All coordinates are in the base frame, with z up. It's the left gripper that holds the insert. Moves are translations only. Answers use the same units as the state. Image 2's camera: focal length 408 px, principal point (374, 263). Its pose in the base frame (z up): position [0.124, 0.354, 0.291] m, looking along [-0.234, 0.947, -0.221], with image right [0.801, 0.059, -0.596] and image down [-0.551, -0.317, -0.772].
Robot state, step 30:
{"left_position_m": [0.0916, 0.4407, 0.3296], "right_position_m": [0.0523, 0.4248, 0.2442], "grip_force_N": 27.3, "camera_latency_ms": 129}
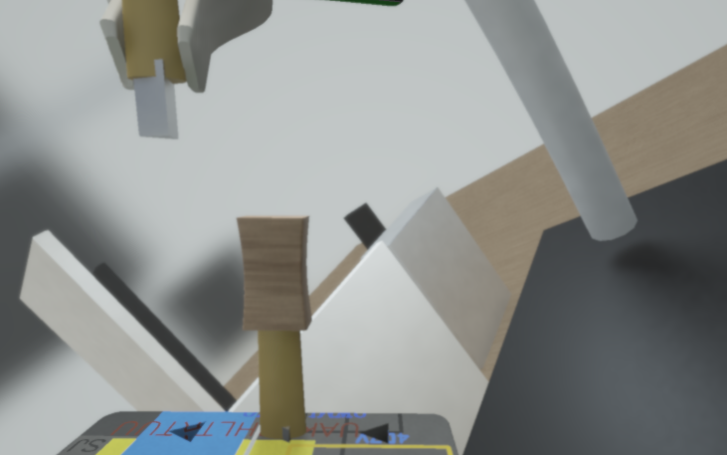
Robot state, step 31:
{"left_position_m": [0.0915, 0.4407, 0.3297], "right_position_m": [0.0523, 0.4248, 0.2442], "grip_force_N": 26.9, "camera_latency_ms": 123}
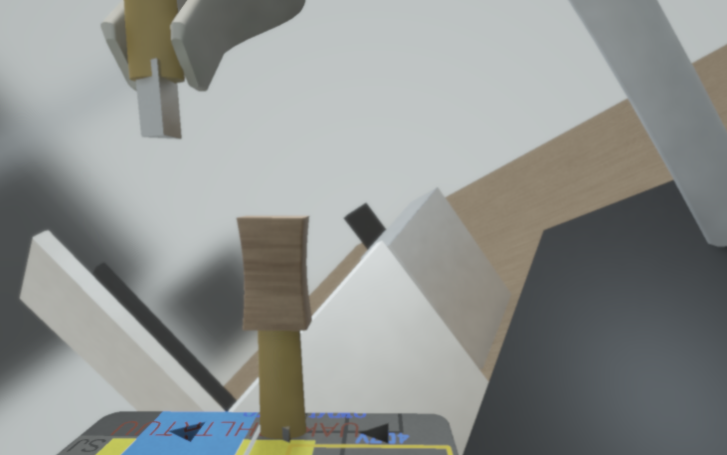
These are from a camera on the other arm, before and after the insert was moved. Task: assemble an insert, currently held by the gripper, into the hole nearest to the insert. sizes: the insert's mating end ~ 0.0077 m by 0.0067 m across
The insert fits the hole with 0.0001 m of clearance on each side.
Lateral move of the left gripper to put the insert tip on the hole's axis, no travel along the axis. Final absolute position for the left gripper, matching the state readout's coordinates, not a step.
[0.0915, 0.4408, 0.3297]
